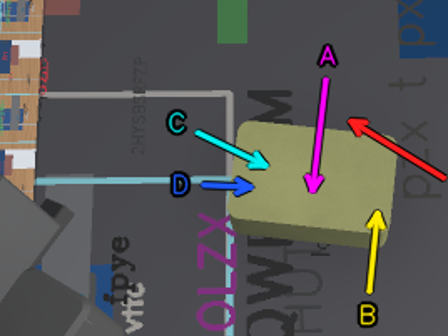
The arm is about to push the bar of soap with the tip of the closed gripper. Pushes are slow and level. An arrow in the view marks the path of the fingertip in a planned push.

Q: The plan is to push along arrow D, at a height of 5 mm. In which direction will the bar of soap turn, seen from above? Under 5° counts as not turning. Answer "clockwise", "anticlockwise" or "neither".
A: neither
